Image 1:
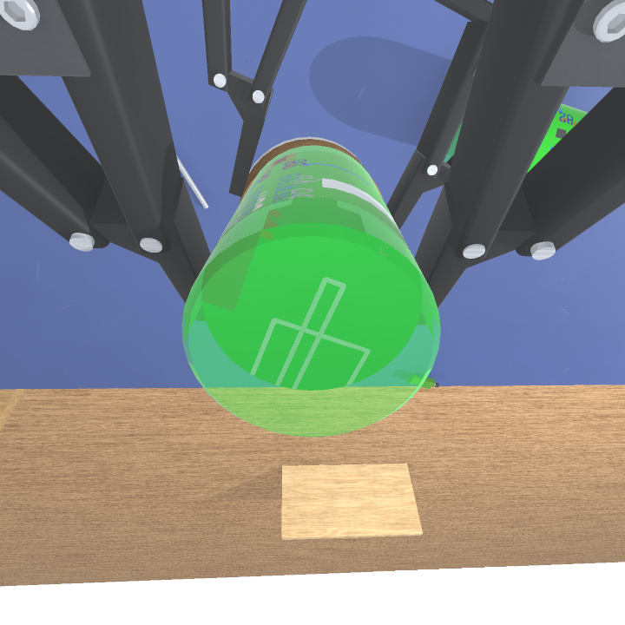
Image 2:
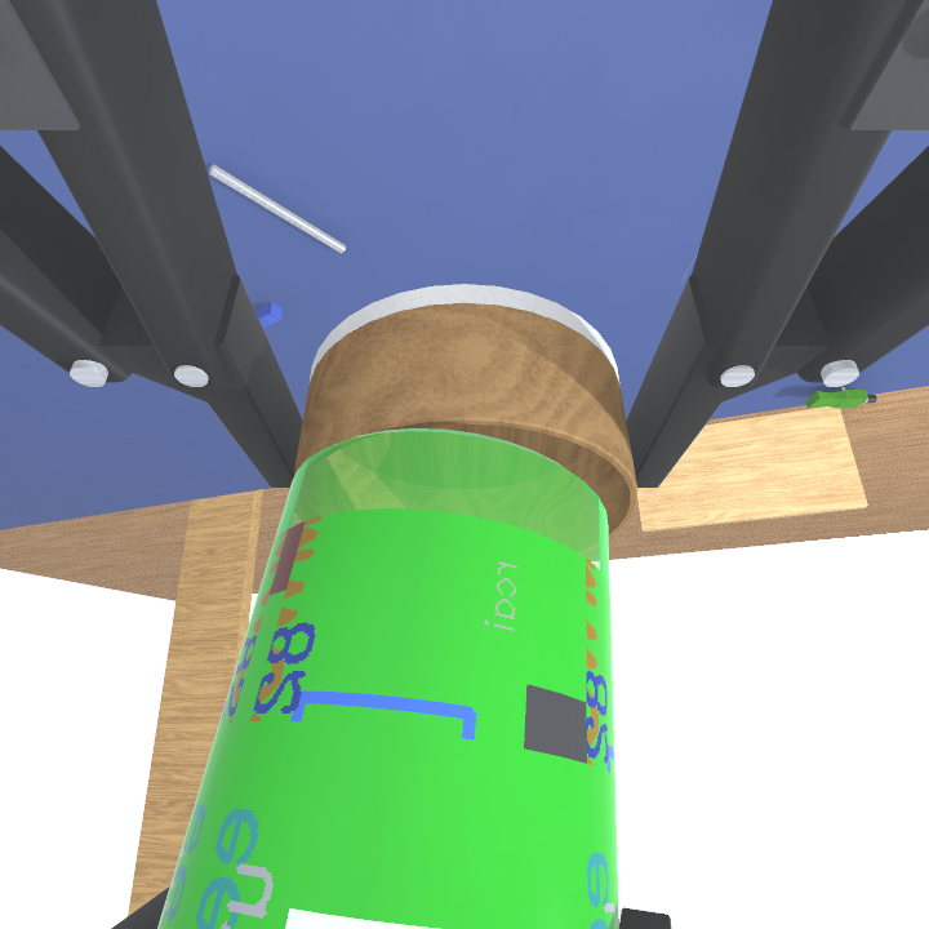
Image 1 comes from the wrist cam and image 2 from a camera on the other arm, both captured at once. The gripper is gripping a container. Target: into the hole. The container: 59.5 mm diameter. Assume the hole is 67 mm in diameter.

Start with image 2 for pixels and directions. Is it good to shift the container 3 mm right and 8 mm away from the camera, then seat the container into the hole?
No. Tilt the container's tail end 6° right, pivoting on its leading end. Then make that move, and slide it straight in.
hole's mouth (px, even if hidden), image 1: (312, 230)
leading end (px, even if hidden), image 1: (313, 216)
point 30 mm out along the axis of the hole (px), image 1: (318, 260)
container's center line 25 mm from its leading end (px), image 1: (312, 235)
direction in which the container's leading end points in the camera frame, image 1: [0.01, -0.51, 0.86]
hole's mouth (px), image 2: (464, 515)
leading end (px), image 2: (449, 513)
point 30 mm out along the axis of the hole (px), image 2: (464, 665)
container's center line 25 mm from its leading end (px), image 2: (432, 642)
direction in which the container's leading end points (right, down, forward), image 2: [0.10, -0.84, 0.53]
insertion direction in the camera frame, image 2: [0.00, -0.86, 0.51]
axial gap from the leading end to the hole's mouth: 3 mm
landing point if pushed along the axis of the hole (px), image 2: (449, 498)
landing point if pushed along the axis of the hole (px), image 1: (312, 213)
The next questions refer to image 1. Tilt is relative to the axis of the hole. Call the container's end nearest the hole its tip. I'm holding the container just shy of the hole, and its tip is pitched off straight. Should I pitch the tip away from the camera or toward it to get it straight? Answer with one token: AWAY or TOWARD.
TOWARD
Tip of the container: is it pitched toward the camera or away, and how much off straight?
Away, 5°
